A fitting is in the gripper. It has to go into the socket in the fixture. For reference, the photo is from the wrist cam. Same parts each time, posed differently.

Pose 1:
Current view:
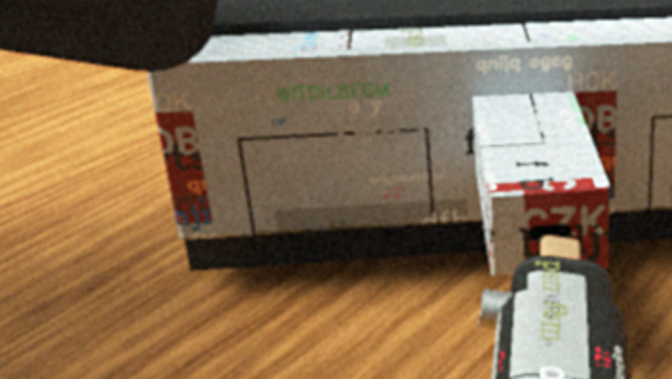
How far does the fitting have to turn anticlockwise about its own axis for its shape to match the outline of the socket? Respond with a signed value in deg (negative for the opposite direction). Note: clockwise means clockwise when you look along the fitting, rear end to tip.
10
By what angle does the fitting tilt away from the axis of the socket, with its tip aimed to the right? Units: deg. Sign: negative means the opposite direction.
7
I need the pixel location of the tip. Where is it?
x=560, y=243
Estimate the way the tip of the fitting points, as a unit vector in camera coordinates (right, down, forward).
[-0.02, -0.48, 0.88]

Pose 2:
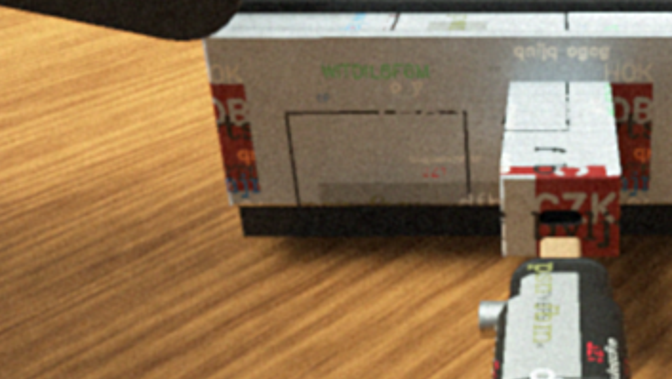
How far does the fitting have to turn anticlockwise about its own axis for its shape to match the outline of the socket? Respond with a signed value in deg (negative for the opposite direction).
0
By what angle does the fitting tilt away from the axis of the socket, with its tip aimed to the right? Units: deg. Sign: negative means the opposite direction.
0
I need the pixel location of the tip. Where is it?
x=560, y=243
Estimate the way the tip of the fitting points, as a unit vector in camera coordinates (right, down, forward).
[-0.02, -0.48, 0.88]

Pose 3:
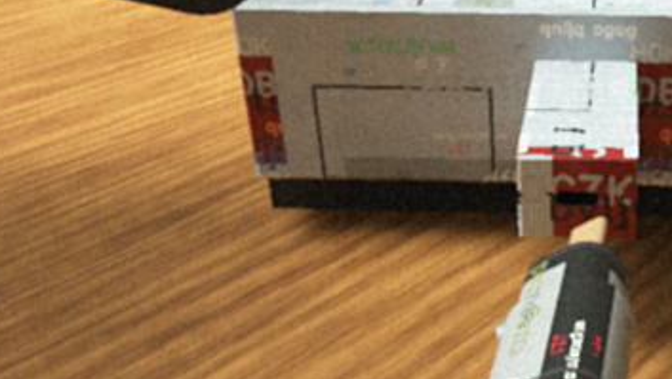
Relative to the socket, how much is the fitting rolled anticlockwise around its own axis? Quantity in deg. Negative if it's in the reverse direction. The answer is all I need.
32
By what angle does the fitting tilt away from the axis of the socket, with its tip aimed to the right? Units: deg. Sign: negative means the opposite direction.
4
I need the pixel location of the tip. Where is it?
x=590, y=227
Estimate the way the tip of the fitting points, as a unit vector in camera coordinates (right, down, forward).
[0.11, -0.53, 0.84]

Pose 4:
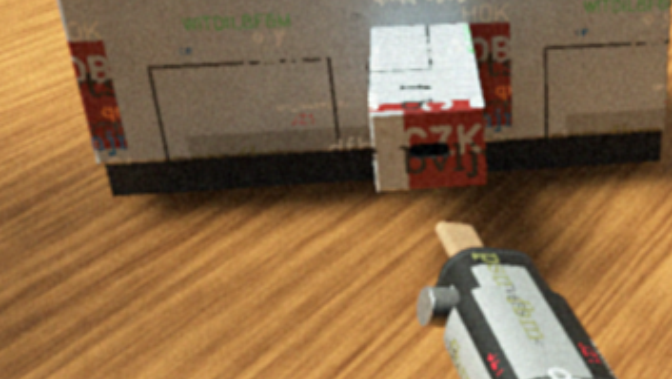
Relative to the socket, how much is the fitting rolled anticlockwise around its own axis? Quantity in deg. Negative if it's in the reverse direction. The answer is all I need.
-20
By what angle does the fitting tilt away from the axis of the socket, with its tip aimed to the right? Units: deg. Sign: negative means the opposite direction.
-13
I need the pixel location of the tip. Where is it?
x=454, y=228
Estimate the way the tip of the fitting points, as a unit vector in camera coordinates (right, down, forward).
[-0.38, -0.53, 0.76]

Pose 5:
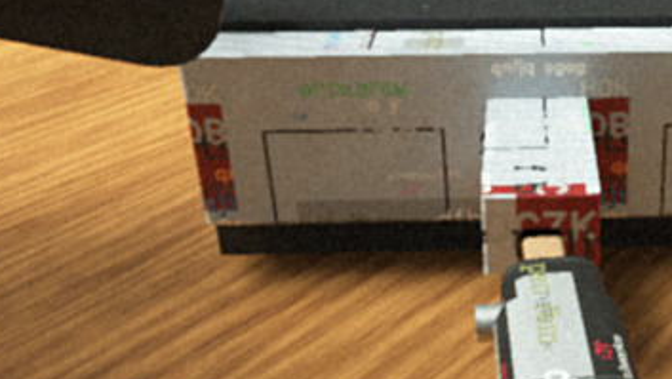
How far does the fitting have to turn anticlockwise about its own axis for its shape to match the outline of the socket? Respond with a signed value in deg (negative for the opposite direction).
0
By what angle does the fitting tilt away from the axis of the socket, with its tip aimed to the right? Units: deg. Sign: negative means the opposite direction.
-4
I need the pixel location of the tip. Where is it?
x=542, y=242
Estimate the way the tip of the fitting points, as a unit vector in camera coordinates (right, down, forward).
[-0.12, -0.48, 0.87]

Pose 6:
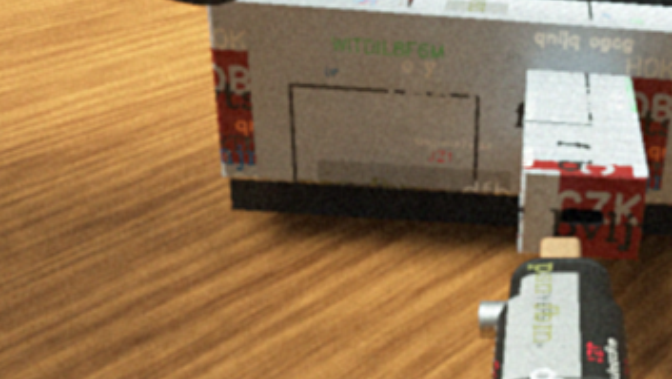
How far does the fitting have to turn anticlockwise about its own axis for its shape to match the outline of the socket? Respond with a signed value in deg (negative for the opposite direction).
-4
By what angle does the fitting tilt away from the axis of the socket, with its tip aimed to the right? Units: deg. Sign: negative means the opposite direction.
0
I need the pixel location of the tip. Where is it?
x=560, y=243
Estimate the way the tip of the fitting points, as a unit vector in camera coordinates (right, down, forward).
[-0.02, -0.48, 0.88]

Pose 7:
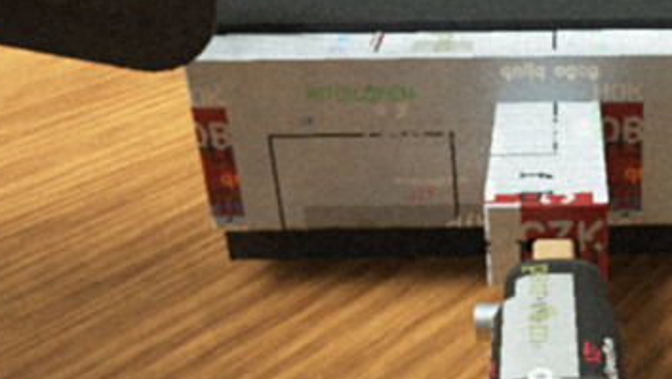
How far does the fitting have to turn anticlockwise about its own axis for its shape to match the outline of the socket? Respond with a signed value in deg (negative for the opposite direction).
1
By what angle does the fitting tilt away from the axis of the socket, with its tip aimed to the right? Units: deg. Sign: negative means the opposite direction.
-1
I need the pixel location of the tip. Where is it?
x=553, y=245
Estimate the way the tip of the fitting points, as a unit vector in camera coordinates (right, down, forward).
[-0.04, -0.47, 0.88]

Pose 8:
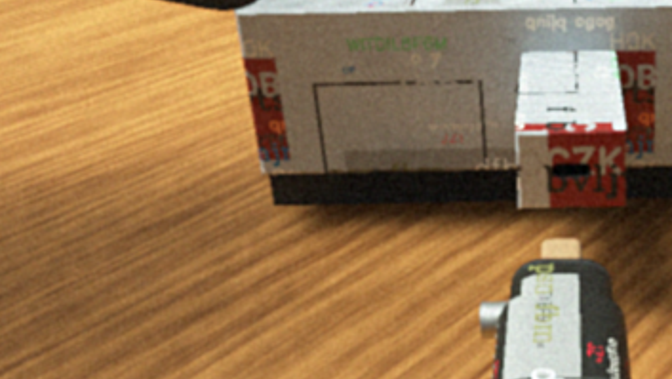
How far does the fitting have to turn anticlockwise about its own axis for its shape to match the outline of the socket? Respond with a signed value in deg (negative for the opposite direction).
1
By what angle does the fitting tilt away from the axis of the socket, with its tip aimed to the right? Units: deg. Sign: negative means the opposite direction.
0
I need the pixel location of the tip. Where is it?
x=561, y=244
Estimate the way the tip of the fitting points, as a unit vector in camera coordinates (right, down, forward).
[-0.02, -0.47, 0.88]
